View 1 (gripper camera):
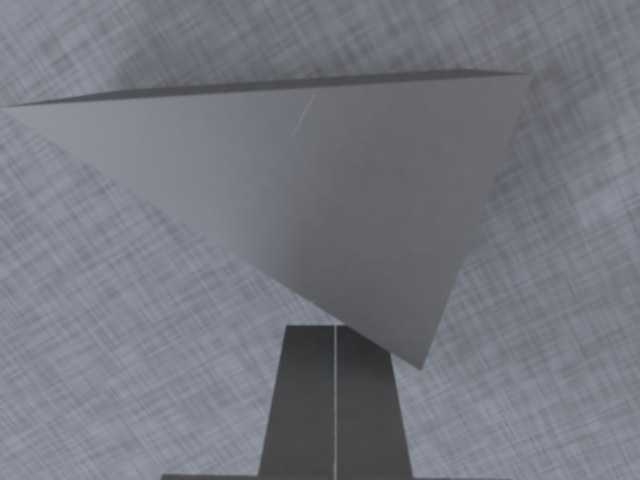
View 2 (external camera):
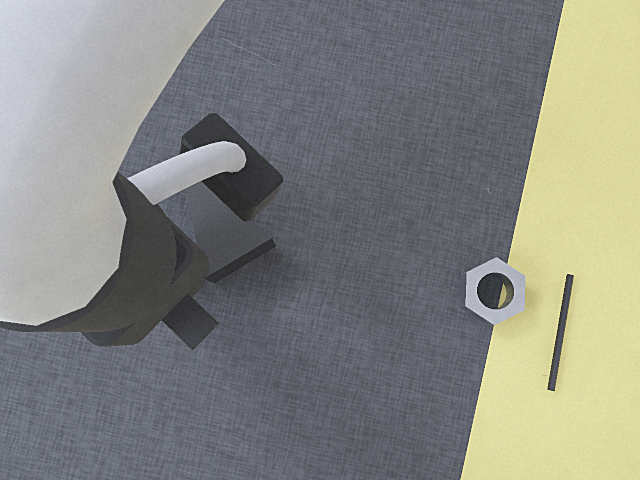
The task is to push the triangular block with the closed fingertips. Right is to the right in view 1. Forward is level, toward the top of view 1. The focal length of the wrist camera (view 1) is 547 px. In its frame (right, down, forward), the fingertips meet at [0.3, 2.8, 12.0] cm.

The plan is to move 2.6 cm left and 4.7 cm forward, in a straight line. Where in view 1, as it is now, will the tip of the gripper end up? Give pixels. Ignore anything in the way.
[200, 149]

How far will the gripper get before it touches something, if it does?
About 1.2 cm

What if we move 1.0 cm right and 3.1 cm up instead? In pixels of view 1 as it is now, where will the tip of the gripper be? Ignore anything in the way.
[395, 470]
